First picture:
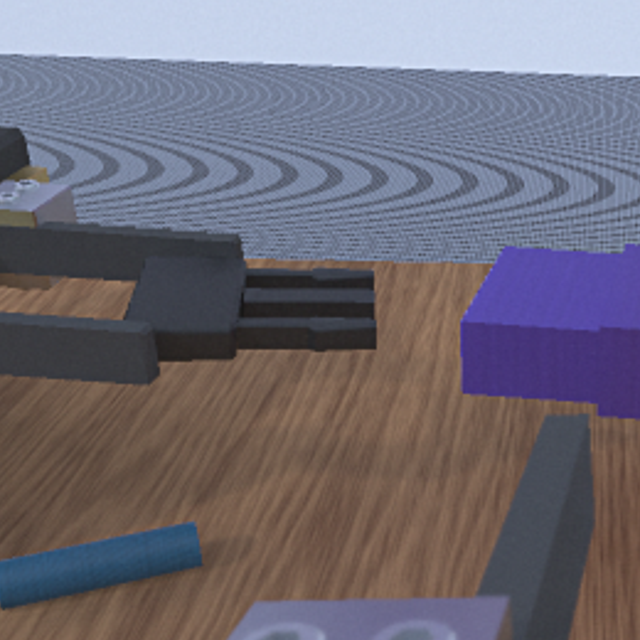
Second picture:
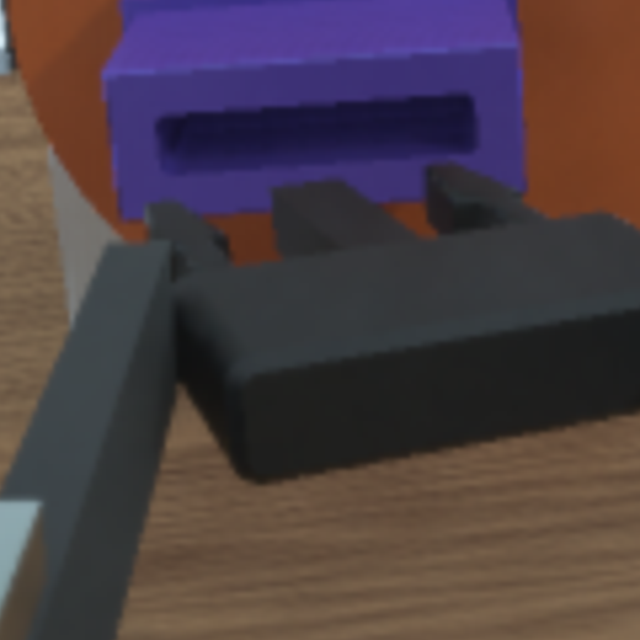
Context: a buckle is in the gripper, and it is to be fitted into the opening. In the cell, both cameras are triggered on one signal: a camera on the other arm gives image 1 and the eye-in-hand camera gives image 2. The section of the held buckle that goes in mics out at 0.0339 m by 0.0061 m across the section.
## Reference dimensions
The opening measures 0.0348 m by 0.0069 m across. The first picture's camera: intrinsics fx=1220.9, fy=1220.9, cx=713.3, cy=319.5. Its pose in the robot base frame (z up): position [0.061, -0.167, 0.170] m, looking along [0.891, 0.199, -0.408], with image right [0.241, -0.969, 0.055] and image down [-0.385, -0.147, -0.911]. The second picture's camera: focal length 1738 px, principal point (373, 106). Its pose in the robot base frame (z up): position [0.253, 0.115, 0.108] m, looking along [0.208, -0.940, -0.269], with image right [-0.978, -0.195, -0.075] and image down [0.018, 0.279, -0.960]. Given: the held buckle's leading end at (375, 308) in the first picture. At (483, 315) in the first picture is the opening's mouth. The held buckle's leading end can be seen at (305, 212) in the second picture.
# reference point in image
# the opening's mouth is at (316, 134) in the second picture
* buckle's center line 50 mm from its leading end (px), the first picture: (137, 306)
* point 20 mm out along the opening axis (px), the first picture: (397, 309)
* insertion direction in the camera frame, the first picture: [1.00, 0.07, -0.02]
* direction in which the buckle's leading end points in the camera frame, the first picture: [0.96, 0.00, 0.29]
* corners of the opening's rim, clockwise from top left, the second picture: (153, 115), (474, 92), (478, 153), (160, 176)
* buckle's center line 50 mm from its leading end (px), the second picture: (501, 378)
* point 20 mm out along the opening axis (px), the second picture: (309, 193)
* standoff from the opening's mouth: 25 mm
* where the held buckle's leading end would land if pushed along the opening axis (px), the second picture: (315, 136)
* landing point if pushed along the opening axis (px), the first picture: (484, 315)
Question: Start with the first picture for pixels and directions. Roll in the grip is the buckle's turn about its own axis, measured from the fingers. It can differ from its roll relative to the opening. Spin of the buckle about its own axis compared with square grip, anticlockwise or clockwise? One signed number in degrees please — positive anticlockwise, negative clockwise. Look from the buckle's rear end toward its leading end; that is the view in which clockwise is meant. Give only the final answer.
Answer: 3
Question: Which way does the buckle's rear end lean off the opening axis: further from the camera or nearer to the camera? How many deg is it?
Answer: nearer, 18 degrees
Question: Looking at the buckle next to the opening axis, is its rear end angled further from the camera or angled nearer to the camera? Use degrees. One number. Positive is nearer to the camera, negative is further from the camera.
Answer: 18
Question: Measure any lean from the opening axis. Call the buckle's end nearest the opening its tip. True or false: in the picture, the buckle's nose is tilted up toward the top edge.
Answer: True
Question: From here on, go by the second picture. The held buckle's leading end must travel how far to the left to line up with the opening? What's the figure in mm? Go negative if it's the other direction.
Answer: 0
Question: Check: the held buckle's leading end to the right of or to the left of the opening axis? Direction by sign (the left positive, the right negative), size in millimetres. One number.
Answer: 0
